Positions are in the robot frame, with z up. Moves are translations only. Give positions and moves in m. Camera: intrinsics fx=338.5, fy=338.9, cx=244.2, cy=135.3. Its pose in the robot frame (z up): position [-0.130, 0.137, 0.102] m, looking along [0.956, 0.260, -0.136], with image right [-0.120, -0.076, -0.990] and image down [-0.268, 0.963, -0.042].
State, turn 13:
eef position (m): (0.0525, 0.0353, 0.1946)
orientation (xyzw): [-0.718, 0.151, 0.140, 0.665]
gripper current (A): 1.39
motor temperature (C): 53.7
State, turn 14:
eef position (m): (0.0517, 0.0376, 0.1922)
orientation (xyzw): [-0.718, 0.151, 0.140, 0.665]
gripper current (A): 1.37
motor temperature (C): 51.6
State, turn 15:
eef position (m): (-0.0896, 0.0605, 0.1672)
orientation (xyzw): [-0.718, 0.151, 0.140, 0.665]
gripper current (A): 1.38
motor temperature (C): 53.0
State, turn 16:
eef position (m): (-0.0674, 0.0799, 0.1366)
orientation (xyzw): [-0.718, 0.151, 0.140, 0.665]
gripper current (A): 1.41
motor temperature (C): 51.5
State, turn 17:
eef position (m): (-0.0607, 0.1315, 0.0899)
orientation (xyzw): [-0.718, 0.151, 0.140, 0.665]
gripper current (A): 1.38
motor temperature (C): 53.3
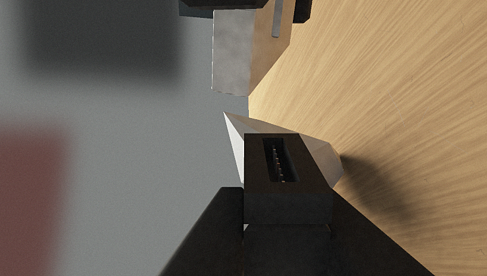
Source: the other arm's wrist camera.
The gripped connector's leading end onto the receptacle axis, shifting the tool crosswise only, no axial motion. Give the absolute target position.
(-0.0441, 0.1308, 0.0814)

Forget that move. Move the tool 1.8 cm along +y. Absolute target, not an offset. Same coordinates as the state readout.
(-0.0607, 0.1495, 0.0899)
